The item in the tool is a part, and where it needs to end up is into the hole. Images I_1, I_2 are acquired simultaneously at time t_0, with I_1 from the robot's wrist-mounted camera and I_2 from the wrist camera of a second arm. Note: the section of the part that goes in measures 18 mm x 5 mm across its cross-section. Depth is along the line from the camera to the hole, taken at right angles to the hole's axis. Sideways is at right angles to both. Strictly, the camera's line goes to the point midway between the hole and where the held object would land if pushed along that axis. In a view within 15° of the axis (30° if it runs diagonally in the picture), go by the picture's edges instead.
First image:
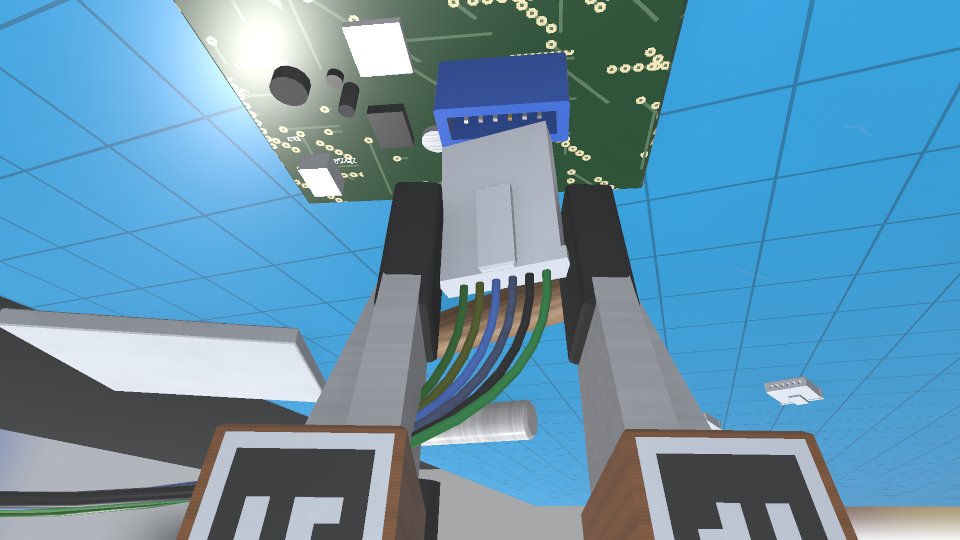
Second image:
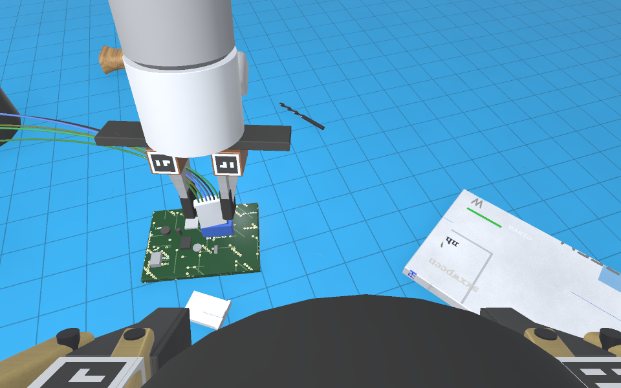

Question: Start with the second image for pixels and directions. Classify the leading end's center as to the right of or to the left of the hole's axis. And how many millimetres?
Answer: left, 1.7 mm
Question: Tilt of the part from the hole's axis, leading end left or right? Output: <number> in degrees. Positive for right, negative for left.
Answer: -3.2
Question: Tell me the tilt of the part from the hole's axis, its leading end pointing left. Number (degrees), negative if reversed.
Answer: +3.2
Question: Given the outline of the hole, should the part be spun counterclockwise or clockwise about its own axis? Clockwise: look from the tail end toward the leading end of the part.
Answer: clockwise
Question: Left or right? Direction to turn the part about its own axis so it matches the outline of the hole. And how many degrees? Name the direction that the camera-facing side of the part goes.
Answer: left, 11.9 deg
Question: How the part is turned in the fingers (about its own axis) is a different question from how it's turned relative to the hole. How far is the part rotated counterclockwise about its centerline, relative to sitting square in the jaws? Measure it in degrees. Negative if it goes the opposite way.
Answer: +18.9
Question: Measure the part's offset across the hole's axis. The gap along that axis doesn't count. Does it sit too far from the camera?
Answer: No.
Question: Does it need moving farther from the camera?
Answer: Yes.
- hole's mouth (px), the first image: [502, 126]
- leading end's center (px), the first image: [496, 143]
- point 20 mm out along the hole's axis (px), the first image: [501, 224]
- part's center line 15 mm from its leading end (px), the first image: [500, 214]
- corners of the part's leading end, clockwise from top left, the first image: [442, 146], [545, 119], [551, 139], [452, 164]
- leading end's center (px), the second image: [213, 223]
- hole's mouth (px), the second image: [215, 222]
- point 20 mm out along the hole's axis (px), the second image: [210, 205]
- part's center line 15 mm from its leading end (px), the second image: [210, 210]
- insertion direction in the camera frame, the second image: [-0.01, 0.62, 0.78]
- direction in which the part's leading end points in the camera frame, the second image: [-0.07, 0.63, 0.77]
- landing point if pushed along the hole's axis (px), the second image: [214, 224]
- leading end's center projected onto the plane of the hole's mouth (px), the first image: [496, 135]
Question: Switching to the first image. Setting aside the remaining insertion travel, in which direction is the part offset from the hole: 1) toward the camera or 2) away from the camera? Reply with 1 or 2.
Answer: 2
